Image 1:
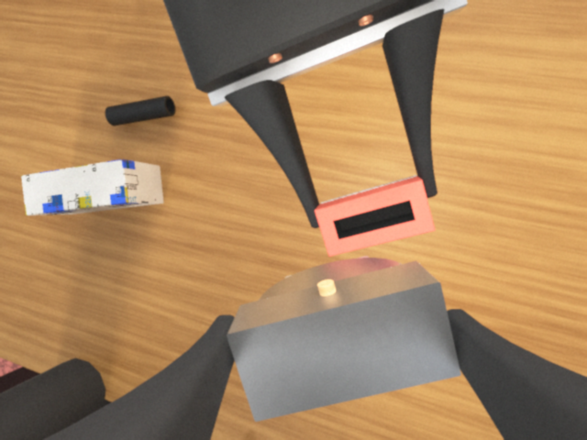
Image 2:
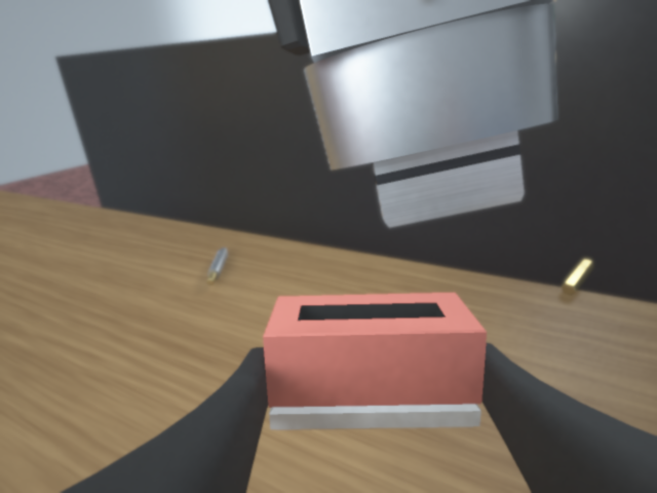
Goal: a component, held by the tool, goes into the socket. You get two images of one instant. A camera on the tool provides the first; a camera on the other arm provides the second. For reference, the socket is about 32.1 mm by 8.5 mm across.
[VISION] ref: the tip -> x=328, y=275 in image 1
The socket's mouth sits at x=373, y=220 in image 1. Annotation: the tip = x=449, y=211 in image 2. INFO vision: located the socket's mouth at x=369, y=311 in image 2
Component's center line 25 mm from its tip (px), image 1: x=333, y=302
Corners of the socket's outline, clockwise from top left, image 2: x=300, y=305, x=436, y=302, x=446, y=317, x=297, y=320
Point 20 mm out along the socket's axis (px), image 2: x=369, y=224

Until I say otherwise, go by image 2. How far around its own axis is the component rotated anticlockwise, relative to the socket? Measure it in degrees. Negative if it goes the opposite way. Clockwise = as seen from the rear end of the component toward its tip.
-2

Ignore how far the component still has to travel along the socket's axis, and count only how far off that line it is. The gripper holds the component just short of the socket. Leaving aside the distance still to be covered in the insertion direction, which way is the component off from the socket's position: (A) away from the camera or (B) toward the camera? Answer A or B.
A

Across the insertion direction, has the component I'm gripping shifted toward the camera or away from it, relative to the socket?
It has shifted away from the camera.

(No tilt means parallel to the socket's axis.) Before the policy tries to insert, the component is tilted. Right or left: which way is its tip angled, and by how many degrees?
Right, 11 degrees
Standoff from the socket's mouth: 2.0 cm

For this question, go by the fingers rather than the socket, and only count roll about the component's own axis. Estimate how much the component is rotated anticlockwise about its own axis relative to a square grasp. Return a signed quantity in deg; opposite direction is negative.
13
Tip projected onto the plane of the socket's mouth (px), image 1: x=334, y=259
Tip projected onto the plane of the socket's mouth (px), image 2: x=446, y=289
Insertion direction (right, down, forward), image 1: [0.22, -0.21, 0.95]
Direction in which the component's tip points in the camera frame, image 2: [0.22, 0.95, 0.23]

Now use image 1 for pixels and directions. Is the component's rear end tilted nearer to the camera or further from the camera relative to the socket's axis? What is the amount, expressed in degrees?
Nearer, 4°

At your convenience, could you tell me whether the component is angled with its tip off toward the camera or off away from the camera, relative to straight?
Away
